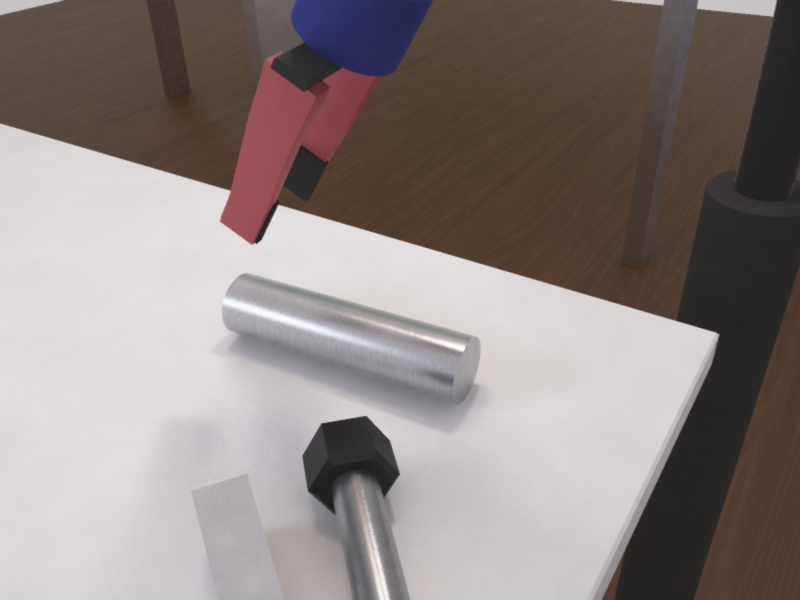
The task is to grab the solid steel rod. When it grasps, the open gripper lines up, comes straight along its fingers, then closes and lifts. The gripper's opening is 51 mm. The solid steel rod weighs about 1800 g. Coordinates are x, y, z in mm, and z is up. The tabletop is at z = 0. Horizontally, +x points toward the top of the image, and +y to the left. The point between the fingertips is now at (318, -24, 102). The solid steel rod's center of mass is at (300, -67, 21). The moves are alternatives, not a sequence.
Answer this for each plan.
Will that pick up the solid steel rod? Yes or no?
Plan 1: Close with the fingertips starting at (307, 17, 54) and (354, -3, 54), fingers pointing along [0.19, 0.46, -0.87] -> No
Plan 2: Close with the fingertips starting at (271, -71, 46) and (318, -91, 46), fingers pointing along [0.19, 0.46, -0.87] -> No
